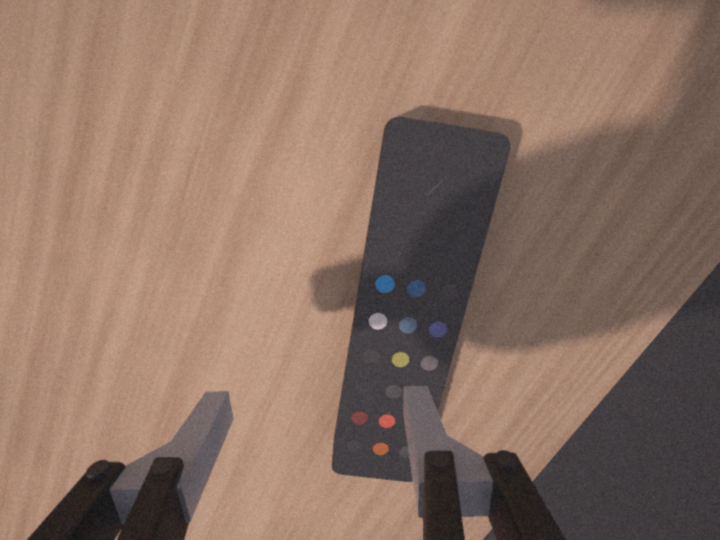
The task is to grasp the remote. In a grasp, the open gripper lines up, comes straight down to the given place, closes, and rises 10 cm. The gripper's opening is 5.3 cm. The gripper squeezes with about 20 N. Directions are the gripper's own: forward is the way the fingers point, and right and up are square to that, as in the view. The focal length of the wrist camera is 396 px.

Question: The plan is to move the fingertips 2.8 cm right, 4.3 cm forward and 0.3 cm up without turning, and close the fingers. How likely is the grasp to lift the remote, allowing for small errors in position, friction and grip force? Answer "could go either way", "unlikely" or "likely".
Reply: could go either way

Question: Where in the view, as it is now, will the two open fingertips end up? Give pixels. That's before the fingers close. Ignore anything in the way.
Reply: [330, 325] and [461, 322]

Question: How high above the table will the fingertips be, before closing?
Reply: 1.3 cm

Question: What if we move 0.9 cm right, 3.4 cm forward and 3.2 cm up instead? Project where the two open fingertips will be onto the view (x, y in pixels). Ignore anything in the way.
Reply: [270, 267] and [418, 262]

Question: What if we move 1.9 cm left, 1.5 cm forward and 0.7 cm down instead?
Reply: [191, 394] and [343, 390]
